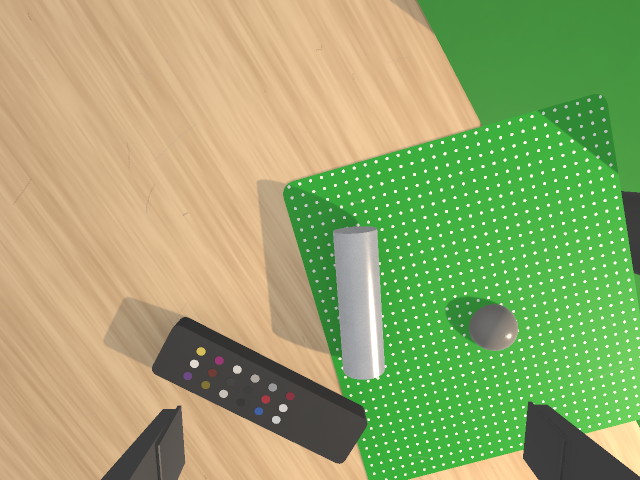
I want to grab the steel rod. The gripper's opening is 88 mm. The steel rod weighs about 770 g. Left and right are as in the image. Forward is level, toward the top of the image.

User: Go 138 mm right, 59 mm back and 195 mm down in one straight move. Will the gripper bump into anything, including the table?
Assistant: No.
